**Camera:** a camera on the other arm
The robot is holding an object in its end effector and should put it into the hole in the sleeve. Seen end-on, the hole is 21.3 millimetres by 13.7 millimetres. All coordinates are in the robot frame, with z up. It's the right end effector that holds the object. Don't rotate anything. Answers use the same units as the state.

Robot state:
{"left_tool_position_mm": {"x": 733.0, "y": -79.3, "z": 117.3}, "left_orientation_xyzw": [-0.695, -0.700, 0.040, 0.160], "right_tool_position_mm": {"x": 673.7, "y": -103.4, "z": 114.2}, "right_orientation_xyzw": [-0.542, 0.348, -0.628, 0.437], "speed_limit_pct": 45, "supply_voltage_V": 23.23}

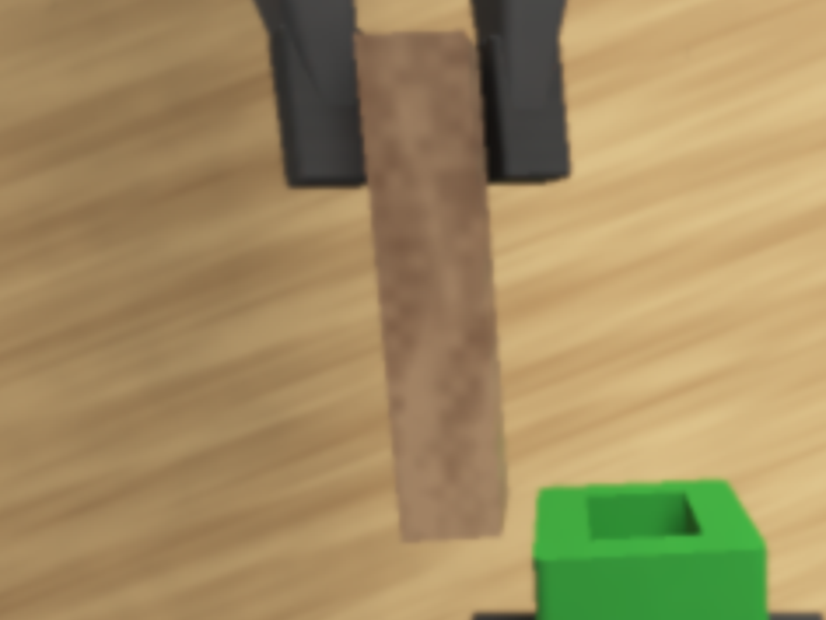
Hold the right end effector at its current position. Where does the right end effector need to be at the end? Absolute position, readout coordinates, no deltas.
{"x": 673.7, "y": -103.4, "z": 114.2}
